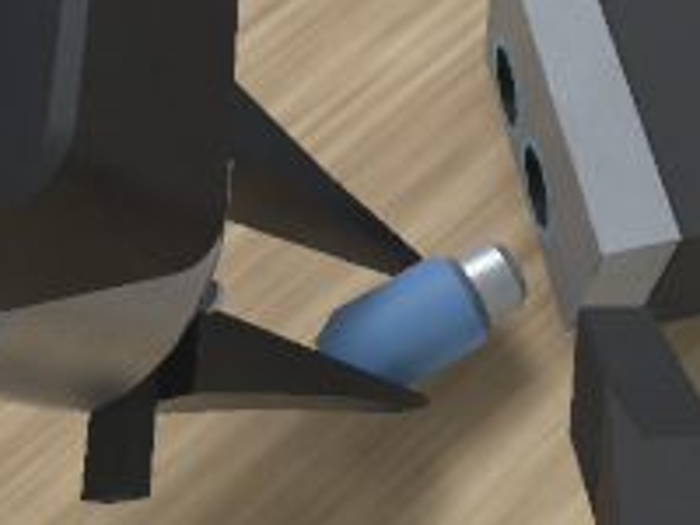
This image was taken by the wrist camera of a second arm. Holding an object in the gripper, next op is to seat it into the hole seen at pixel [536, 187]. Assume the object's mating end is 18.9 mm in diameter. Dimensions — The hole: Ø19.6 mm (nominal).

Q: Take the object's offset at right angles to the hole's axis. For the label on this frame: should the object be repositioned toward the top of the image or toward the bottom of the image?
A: Top
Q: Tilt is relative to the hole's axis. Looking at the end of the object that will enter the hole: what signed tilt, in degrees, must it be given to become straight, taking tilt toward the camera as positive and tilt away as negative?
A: 8°
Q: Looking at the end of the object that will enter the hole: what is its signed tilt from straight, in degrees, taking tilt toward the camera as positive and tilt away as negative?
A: -8°
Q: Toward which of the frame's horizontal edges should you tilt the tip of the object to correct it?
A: Toward the bottom edge
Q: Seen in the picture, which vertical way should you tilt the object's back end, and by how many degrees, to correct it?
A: Up, 17°
